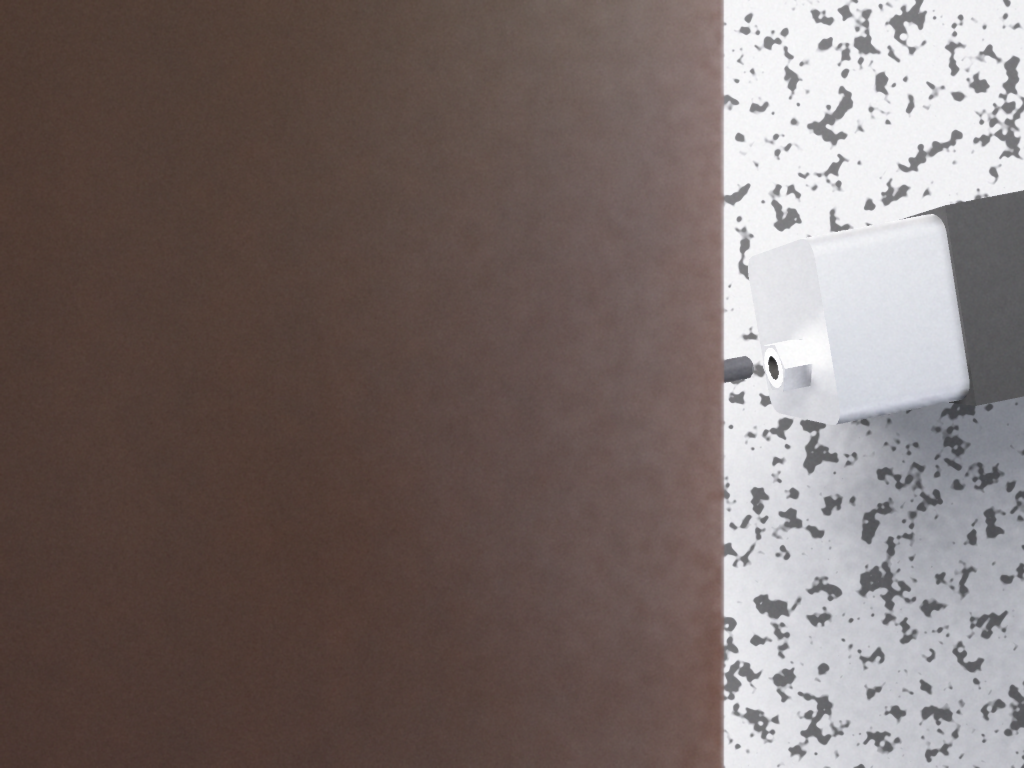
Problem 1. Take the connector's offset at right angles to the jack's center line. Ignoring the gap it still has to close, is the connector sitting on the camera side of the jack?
Yes
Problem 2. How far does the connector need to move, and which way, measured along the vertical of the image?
1.4 mm toward the bottom
